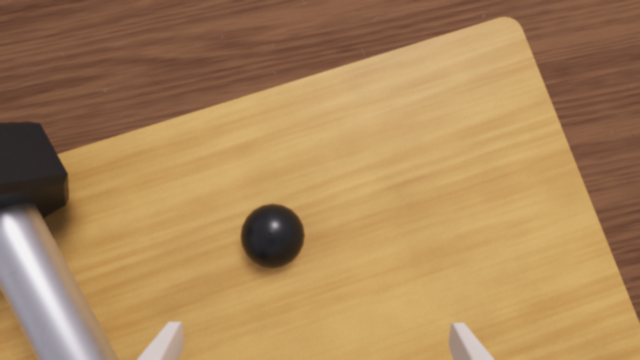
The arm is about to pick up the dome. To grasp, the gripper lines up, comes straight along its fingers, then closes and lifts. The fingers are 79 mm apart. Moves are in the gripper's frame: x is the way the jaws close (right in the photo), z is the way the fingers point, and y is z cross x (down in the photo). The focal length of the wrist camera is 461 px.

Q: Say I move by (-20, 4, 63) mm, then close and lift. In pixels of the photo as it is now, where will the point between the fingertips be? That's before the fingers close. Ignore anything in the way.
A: (270, 249)

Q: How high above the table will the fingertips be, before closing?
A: 17 mm

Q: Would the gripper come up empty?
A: Yes

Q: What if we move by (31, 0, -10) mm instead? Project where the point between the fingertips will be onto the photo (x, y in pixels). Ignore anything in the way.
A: (429, 356)
